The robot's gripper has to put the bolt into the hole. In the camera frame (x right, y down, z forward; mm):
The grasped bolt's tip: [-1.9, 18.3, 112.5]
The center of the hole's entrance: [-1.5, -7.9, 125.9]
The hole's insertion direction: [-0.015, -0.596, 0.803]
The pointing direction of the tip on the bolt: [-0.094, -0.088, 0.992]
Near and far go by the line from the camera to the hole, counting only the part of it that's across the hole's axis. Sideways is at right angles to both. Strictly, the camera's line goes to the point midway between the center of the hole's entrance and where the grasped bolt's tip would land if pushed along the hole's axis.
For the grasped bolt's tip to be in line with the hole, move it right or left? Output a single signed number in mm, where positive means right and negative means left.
0.7
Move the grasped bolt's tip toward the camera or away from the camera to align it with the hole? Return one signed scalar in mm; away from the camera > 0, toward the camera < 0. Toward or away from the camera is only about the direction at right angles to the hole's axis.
-13.1
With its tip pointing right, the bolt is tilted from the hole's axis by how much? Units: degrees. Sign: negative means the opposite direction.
-5
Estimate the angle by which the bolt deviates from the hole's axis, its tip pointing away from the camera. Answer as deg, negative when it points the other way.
32
